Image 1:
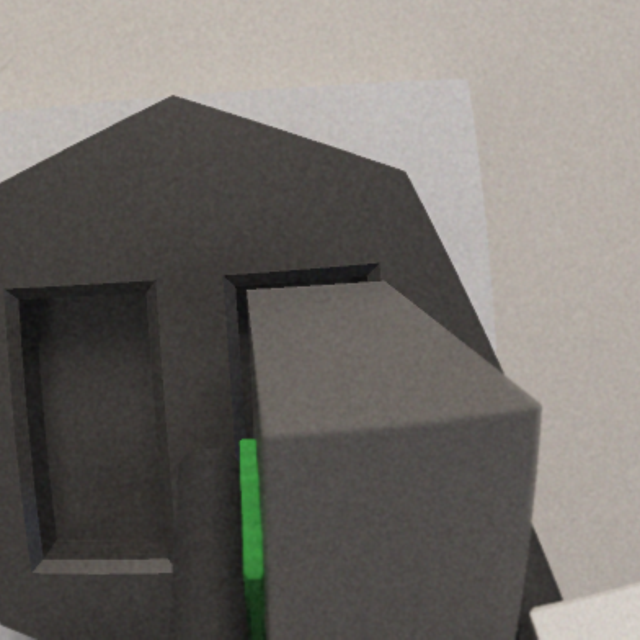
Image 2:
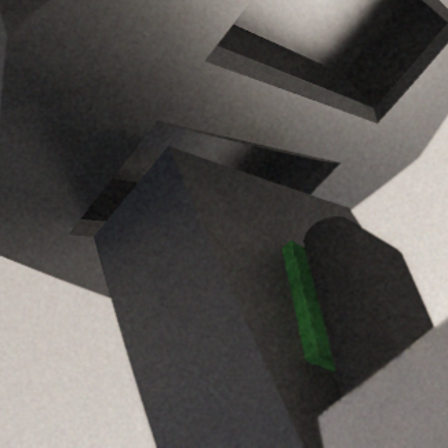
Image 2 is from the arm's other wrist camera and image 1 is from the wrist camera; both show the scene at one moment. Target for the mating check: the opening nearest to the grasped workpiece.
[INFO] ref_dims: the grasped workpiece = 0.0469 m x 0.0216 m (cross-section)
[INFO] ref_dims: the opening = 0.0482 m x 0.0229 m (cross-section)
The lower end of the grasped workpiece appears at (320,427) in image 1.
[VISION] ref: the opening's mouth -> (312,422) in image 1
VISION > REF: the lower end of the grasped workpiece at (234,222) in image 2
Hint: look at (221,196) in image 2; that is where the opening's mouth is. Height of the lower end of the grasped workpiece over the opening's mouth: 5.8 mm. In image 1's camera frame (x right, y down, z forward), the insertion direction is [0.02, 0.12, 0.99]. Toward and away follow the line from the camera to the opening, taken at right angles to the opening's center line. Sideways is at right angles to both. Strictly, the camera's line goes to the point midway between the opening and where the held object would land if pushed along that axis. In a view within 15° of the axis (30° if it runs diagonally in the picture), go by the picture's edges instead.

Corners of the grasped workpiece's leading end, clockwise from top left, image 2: (168,145), (349,207), (280,275), (93,236)
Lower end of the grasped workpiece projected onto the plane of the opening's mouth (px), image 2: (220,198)
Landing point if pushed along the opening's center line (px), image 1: (315,420)

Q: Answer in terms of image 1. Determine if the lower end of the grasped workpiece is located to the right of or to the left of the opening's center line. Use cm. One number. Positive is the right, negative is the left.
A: +0.05

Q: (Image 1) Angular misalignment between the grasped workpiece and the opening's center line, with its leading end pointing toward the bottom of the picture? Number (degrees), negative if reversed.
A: -10

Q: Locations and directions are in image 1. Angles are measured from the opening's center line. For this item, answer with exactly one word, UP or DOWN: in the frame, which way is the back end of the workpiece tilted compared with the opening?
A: DOWN
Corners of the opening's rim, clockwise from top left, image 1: (235,286), (369,275), (383,544), (254,558)
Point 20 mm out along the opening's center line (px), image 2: (275,284)

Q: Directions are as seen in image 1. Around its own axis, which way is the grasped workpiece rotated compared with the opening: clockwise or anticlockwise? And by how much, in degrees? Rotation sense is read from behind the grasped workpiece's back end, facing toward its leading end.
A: Clockwise, 1 degree
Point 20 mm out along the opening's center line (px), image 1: (329,448)
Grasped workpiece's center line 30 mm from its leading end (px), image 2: (304,364)
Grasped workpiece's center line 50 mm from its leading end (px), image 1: (379,609)

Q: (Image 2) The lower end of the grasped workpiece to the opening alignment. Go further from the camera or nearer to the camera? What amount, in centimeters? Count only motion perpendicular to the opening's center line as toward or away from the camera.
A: Nearer, 0.05 cm

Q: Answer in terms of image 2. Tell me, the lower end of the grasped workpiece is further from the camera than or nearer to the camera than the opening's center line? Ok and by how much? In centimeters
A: Further, 0.05 cm
